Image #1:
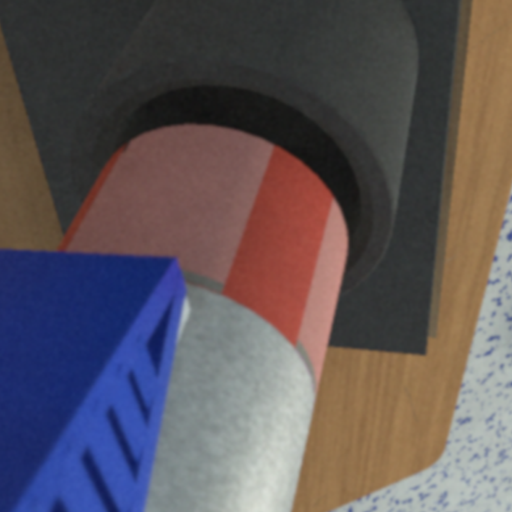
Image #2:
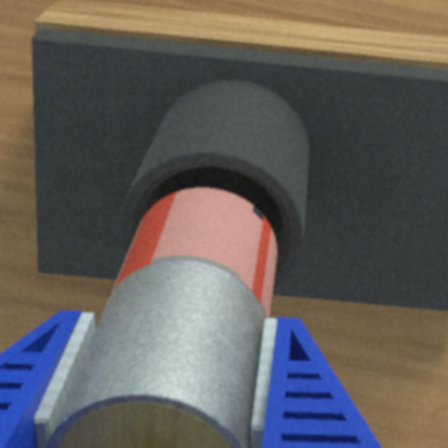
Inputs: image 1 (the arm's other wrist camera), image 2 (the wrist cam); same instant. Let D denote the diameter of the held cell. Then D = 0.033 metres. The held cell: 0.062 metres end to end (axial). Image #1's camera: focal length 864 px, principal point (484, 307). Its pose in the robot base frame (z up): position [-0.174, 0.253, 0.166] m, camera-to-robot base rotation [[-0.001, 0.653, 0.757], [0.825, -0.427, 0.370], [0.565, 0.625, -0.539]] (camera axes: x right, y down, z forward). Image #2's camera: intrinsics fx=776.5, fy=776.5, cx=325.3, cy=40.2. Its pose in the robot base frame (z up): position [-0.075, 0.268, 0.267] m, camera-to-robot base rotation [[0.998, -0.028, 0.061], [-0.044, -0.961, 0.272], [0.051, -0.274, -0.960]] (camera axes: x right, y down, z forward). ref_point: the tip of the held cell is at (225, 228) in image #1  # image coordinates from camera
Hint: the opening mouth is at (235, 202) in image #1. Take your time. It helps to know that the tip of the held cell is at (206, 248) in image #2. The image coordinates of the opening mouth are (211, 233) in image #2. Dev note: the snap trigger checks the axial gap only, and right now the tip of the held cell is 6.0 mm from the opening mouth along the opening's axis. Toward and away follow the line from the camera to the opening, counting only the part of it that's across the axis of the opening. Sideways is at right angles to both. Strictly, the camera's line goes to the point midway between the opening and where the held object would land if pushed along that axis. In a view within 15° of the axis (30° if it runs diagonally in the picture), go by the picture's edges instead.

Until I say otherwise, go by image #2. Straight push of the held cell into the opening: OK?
Yes. It's lined up and straight, so guide it straight in.
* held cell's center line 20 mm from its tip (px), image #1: (184, 335)
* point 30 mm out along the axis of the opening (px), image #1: (176, 362)
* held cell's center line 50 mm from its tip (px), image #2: (161, 420)
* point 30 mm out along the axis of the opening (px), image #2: (189, 317)
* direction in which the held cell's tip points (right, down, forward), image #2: [0.01, -0.35, 0.94]
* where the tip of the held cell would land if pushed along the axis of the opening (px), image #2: (210, 233)
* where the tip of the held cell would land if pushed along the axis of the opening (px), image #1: (235, 200)

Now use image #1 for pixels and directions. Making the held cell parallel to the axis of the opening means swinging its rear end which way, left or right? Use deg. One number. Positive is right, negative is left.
0
